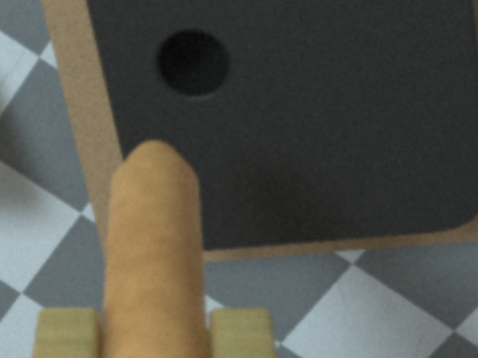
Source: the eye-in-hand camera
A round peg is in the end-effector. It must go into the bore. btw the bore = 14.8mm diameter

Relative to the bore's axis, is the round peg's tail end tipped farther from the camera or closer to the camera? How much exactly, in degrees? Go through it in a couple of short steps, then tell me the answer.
Tip at [154, 159]
30 mm back along its center line: [154, 270]
If it were straight, that would be at [121, 257]
The difference has a component of 3.7 px farther from the camera
At about 5.64 px/mm, that's 3.7 / 5.64 = 0.7 mm
Its tail end leans asin(0.7 / 30) = 1° that way, so its tip points closer to the camera
Final answer: Farther, 1 degree
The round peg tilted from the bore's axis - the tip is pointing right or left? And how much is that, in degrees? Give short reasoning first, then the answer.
Tip at [154, 159]
30 mm back along its center line: [154, 270]
If it were straight, that would be at [121, 257]
The difference has a component of 35.6 px right
At about 6.75 px/mm, that's 35.6 / 6.75 = 5.3 mm
Its tail end leans asin(5.3 / 30) = 10° that way, so its tip points left
Final answer: Left, 10 degrees
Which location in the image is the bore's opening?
[192, 65]
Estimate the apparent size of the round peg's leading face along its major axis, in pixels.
44 px
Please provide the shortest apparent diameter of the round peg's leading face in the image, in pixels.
37 px
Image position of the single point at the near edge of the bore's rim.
[203, 33]
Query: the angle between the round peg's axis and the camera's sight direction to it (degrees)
33 degrees
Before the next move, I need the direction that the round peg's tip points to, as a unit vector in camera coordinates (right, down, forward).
[0.00, -0.42, 0.91]
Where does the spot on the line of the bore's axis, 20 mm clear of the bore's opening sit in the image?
[178, 108]
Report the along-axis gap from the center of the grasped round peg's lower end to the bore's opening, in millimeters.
39.4 mm
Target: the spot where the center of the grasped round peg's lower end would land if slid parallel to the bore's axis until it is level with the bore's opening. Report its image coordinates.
[186, 67]
